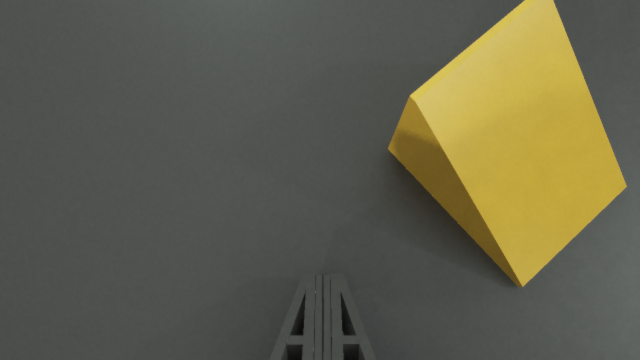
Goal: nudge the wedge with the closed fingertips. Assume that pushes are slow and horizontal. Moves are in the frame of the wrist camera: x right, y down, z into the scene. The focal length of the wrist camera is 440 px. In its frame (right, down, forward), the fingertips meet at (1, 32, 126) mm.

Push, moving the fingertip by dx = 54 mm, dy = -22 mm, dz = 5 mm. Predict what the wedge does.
It slides, and turns counterclockwise by about 25° (seen from above).

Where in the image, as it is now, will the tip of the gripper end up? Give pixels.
(504, 210)

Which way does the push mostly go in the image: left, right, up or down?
right

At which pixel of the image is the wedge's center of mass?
(499, 135)

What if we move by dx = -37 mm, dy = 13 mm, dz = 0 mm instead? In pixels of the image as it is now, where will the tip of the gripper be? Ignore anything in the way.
(194, 336)
